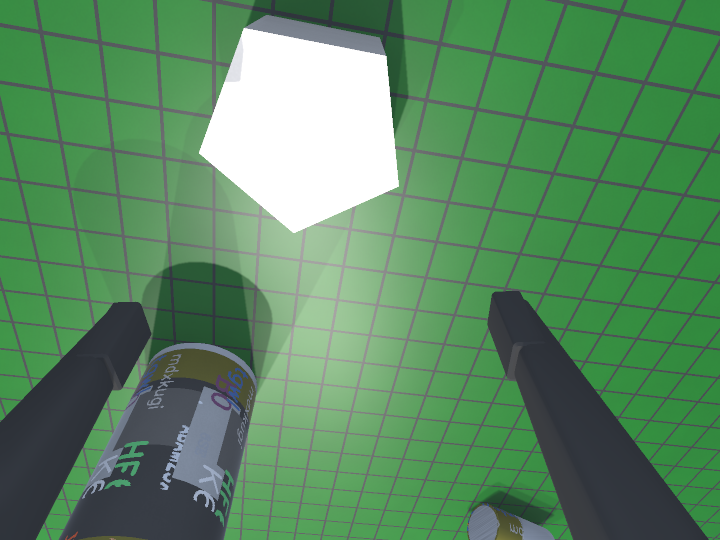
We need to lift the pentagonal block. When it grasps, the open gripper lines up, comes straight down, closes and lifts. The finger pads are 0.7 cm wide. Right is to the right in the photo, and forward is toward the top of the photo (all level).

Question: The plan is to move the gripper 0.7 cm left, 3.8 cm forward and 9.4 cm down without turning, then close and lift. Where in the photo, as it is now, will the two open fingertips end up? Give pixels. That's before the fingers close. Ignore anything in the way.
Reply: (200, 58) and (419, 51)

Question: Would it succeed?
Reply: Yes.

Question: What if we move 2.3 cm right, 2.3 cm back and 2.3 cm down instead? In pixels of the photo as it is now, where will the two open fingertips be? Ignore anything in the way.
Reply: (276, 329) and (537, 322)

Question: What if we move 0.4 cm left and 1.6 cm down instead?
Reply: (156, 277) and (459, 269)

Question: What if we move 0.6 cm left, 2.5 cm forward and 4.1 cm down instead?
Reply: (156, 144) and (440, 136)

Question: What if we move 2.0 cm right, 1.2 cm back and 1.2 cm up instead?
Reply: (233, 394) and (586, 385)

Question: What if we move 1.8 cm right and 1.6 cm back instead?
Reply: (240, 370) and (555, 361)

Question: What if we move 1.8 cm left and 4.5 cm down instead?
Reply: (143, 223) and (393, 216)
